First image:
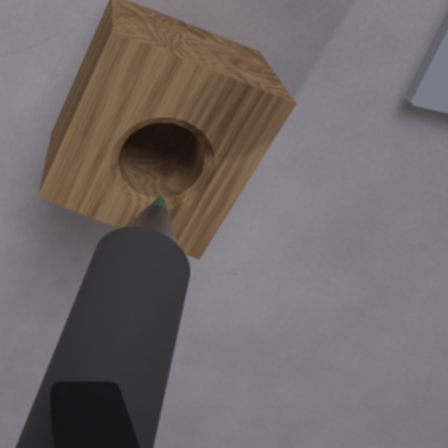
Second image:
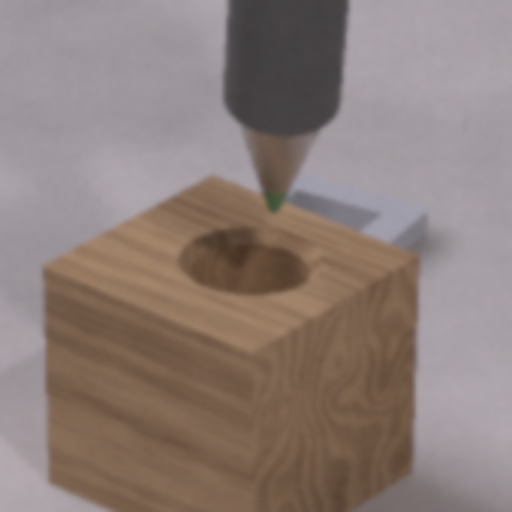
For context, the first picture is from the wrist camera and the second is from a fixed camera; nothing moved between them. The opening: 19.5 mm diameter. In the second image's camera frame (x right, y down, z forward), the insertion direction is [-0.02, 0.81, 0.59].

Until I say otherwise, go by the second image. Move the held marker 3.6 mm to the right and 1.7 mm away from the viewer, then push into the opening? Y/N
No. That move goes the wrong way. Swing the held marker's rear end 2.6 degrees to the left and 14.1 degrees away from the viewer, pivoting on its leading end. Shift the held marker 3.6 mm to the left and 1.7 mm away from the viewer. Then push it straight in.
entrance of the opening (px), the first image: (161, 164)
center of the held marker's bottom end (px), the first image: (161, 200)
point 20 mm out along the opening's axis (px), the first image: (168, 206)
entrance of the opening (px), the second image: (250, 260)
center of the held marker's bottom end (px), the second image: (273, 209)
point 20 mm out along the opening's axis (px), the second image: (251, 147)
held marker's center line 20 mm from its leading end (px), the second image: (280, 112)
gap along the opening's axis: 10.0 mm
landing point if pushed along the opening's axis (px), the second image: (273, 265)
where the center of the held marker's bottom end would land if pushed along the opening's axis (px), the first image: (158, 180)
